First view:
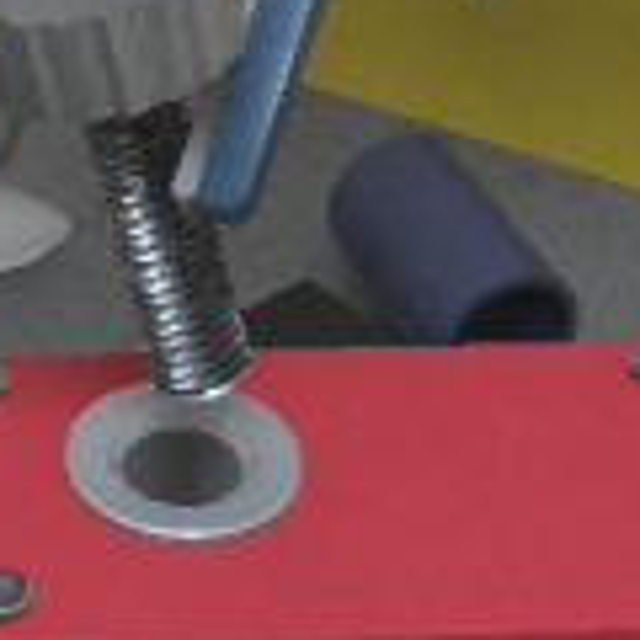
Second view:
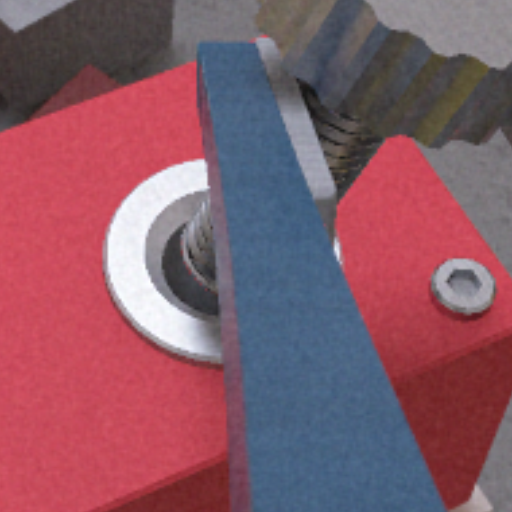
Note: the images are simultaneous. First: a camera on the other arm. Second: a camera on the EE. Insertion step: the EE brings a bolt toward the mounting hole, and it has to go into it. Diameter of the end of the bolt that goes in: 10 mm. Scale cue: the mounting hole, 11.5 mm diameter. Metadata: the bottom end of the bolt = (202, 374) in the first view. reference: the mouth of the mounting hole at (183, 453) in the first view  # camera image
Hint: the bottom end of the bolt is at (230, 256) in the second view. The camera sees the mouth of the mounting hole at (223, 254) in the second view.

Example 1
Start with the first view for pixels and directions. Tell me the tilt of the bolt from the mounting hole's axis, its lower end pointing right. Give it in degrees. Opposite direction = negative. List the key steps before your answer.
Lower end at (202, 374)
30 mm back along its center line: (130, 102)
If it were straight, that would be at (224, 111)
The difference has a component of 94.8 px left
At about 11.21 px/mm, that's 94.8 / 11.21 = 8.5 mm
Its upper end leans asin(8.5 / 30) = 16° that way, so its lower end points right
=> 16

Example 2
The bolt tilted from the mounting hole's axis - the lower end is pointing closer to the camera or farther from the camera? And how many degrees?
closer, 4°

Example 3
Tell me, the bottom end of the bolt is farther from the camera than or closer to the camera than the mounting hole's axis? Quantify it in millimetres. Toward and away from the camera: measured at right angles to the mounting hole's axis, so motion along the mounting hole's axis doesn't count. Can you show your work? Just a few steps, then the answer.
The first view: lower end at (202, 374), mounting hole at (183, 453)
The second view: lower end at (230, 256), mounting hole at (223, 254)
Let g be the gap along the axis, d the offset away from the first view's camera, and s the offset to the right in the first view
s ≈ 1.1 mm
In the first view it looks 7.6 mm out along the axis: 0.76 g + 0.65 d = 7.6
In the second view it looks -0.1 mm out along the axis: 0.54 g - 0.77 d - 0.34 s = -0.1
Solving: g = 6.4 mm, d = 4.2 mm
=> farther, 4.2 mm

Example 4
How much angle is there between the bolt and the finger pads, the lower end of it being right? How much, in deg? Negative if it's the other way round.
17

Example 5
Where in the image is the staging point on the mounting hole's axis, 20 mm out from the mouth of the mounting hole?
(197, 285)

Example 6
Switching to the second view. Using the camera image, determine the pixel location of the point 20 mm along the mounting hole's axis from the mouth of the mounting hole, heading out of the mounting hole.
(238, 128)

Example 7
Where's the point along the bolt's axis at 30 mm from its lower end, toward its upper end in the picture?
(368, 56)

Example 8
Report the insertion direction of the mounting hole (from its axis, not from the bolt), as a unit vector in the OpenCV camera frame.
[0.00, 0.63, 0.78]

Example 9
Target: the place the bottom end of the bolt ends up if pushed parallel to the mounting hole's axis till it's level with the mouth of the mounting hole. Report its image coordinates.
(225, 293)

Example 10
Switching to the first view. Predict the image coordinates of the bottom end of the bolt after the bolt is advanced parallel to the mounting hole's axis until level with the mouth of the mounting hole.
(197, 426)

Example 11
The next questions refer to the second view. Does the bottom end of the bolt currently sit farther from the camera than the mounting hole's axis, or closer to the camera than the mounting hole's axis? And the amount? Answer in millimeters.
closer, 4.2 mm

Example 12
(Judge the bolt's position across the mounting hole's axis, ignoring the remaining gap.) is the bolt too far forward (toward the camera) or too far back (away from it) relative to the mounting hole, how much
too far forward, 4.2 mm
